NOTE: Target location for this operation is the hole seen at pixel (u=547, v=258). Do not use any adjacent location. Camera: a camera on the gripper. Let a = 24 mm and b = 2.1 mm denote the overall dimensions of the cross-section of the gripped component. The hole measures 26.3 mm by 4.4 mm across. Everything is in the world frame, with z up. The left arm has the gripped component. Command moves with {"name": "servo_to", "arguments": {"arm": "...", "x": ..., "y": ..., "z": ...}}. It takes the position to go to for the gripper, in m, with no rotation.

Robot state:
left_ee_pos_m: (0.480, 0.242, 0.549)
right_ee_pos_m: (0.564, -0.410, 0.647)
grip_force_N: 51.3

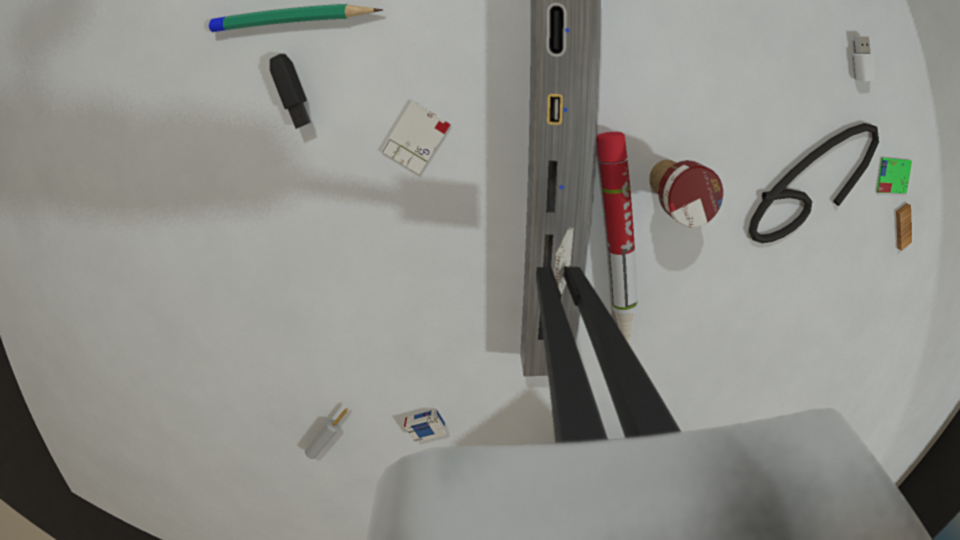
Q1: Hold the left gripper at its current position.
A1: {"name": "servo_to", "arguments": {"arm": "left", "x": 0.480, "y": 0.242, "z": 0.549}}

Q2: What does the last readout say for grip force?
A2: 51.3 N

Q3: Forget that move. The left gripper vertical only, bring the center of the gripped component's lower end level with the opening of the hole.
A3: {"name": "servo_to", "arguments": {"arm": "left", "x": 0.480, "y": 0.242, "z": 0.530}}
